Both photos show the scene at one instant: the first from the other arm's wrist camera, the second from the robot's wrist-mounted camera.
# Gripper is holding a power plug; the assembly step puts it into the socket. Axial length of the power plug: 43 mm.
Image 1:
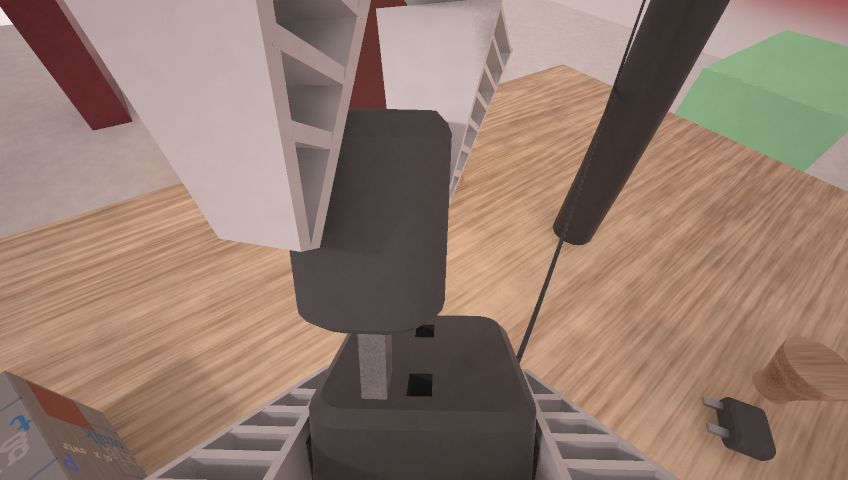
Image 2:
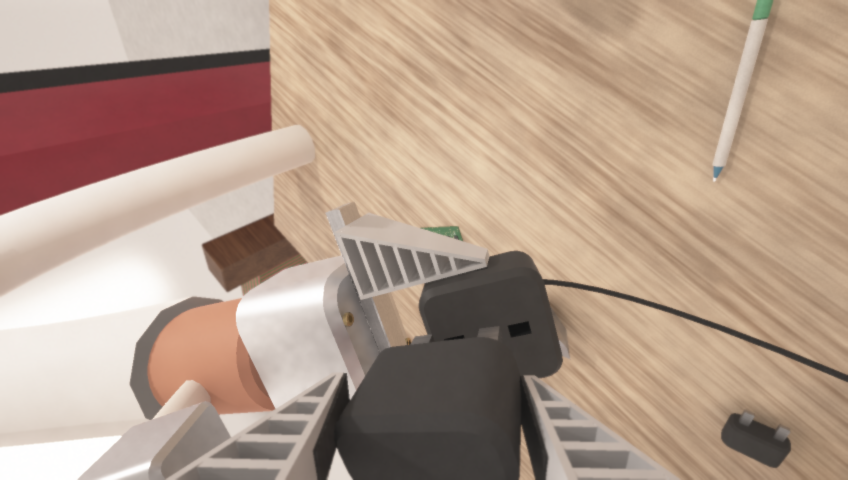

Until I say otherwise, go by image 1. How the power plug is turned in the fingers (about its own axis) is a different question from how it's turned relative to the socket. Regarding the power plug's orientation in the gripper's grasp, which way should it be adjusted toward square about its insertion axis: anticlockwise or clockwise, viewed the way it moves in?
Clockwise
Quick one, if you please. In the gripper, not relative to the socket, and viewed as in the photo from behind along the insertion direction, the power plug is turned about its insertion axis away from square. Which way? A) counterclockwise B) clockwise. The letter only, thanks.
A
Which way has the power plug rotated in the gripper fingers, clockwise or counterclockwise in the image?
Counterclockwise
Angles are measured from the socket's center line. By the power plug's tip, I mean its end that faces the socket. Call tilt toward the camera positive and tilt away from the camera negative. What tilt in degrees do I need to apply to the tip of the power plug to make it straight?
+9.7°
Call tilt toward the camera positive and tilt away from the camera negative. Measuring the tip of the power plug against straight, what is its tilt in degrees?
-9.7°
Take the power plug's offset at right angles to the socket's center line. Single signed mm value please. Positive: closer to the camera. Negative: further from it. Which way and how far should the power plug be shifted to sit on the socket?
-7.5
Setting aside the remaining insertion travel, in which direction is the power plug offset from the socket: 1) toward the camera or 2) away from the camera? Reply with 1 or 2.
1
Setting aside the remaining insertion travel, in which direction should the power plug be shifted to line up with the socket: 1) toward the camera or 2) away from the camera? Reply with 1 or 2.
2
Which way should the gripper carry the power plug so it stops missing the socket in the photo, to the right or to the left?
It should carry it to the right.
